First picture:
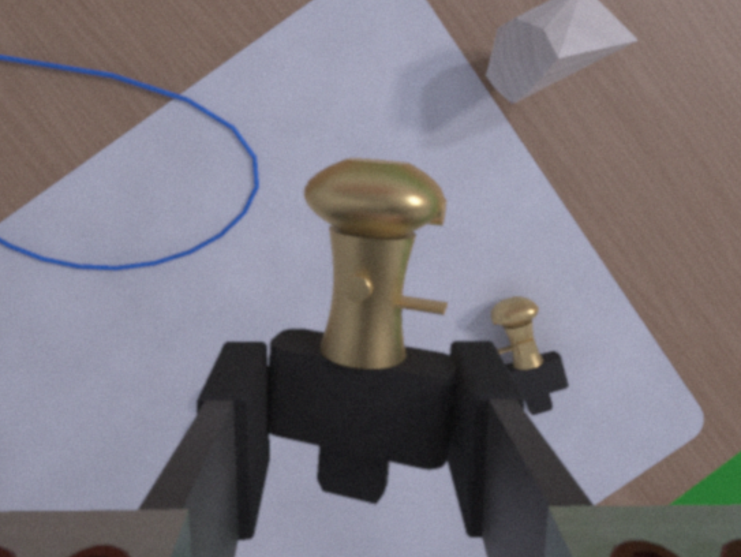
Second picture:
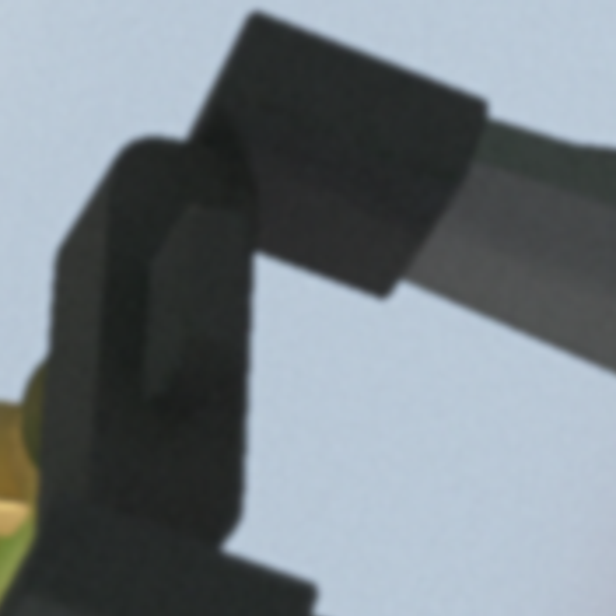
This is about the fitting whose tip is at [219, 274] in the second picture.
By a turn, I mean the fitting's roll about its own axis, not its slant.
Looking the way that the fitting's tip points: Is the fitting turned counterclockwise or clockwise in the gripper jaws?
clockwise
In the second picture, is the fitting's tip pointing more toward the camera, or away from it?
toward
